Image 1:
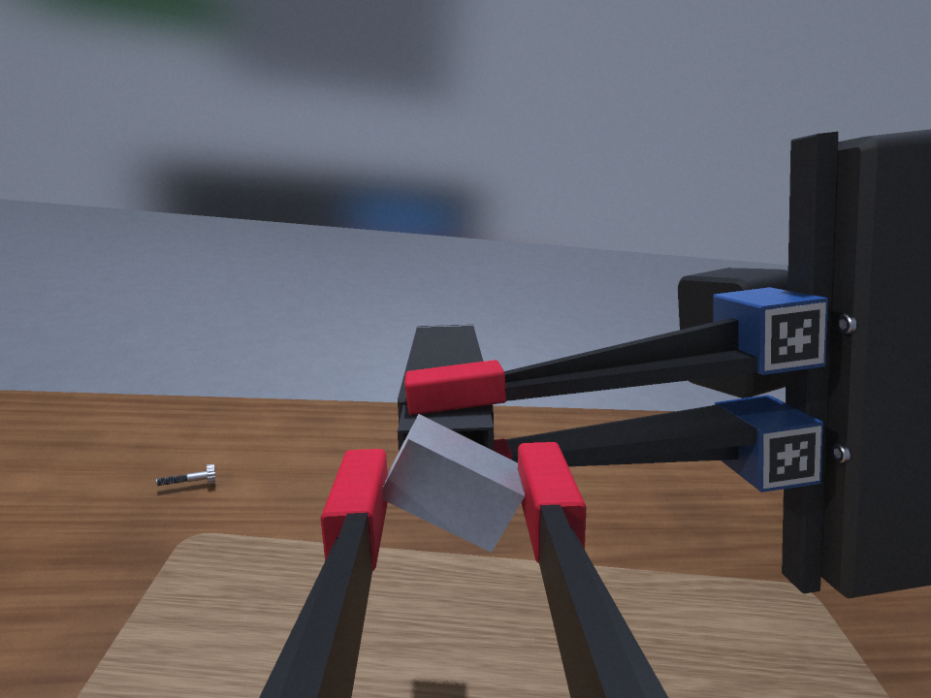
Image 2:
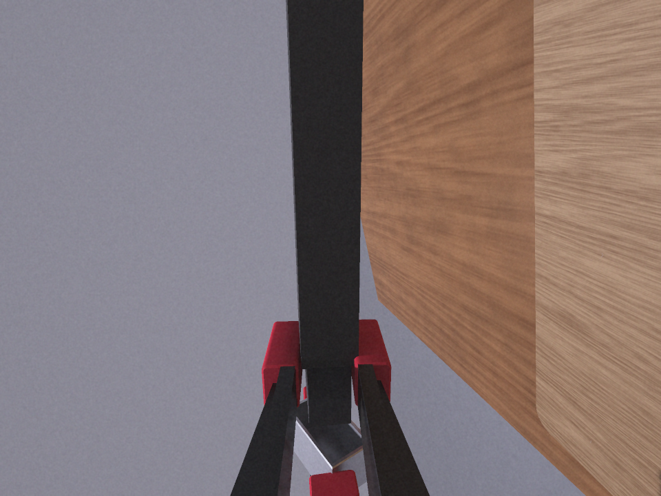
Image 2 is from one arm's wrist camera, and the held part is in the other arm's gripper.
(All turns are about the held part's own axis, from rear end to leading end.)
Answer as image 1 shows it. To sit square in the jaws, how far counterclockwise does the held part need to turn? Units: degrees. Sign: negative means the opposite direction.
28
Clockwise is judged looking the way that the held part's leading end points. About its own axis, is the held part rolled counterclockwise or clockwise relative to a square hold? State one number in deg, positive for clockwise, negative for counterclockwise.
28
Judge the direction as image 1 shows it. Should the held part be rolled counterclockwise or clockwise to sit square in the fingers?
Counterclockwise
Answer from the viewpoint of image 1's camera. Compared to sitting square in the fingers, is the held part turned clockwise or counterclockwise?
Clockwise
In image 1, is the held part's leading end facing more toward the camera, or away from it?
Away
